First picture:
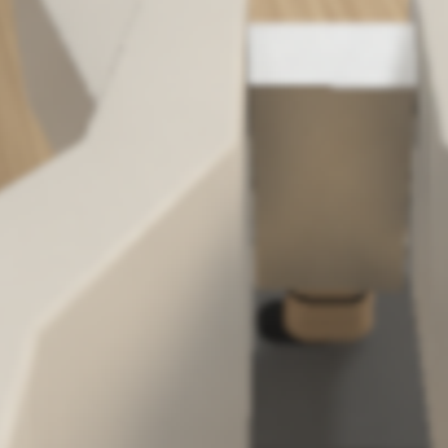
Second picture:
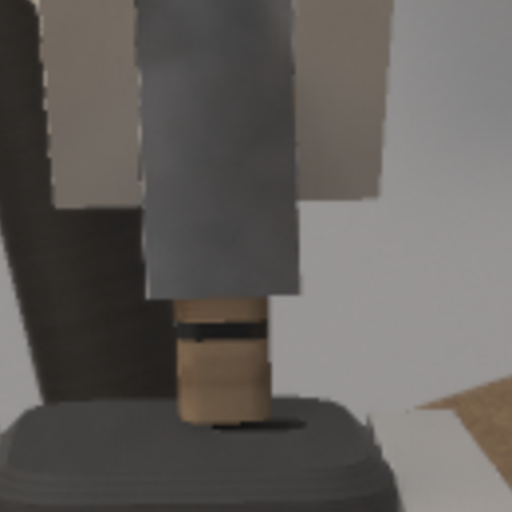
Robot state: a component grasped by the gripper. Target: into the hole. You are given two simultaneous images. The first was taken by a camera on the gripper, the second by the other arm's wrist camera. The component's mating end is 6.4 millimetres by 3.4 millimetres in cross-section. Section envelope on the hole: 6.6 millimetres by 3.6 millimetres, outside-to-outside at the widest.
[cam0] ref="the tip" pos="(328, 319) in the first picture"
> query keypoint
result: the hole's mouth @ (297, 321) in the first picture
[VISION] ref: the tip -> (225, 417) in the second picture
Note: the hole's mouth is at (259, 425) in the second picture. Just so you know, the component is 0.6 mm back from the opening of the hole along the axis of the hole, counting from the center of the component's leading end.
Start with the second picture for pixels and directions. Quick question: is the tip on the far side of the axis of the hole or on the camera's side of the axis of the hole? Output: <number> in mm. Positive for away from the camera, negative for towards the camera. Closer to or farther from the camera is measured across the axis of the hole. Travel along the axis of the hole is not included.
0.0
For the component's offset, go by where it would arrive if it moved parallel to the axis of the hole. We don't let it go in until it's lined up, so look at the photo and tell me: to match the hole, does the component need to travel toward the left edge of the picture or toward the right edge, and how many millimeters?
Toward the right edge, 2.3 mm
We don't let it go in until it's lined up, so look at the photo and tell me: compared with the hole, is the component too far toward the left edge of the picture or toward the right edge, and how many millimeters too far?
Toward the left edge, 2.3 mm
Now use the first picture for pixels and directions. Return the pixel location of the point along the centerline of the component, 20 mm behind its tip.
(329, 178)
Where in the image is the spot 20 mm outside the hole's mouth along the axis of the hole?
(295, 181)
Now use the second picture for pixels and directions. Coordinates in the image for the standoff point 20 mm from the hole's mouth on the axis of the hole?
(251, 137)
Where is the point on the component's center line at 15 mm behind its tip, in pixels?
(218, 203)
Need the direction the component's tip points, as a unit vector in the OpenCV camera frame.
[0.04, 1.00, 0.08]
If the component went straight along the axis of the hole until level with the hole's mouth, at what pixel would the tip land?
(226, 425)
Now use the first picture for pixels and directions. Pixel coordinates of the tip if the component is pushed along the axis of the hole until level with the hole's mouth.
(327, 323)
